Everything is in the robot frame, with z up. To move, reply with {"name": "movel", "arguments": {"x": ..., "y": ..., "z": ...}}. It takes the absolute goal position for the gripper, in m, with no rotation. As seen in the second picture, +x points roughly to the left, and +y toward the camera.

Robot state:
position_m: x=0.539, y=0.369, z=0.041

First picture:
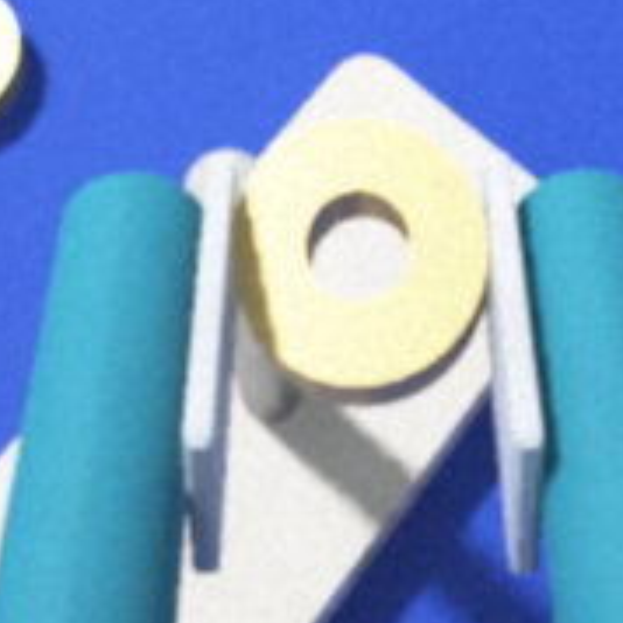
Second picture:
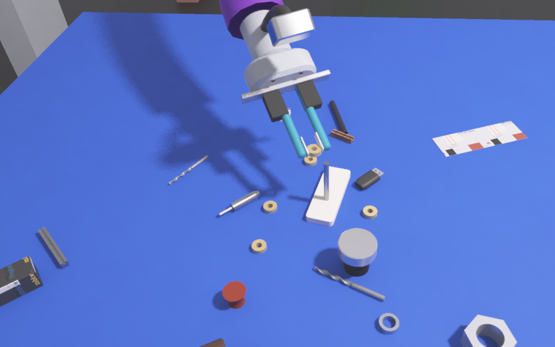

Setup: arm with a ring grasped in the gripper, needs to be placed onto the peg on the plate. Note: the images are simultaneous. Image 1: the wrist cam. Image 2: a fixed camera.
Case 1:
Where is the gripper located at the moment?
x=0.539, y=0.369, z=0.041
